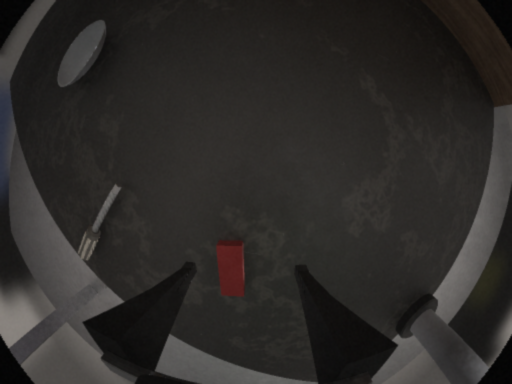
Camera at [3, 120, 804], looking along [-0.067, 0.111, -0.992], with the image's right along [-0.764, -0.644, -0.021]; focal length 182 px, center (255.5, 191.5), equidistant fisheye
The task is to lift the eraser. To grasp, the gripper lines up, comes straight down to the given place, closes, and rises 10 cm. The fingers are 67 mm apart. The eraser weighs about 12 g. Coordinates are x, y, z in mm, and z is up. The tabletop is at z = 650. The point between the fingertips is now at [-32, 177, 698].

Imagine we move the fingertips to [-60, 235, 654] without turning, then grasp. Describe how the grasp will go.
The fingers miss it, and close on air.

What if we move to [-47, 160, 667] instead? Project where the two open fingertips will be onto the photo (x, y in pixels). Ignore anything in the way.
[234, 246] and [314, 245]
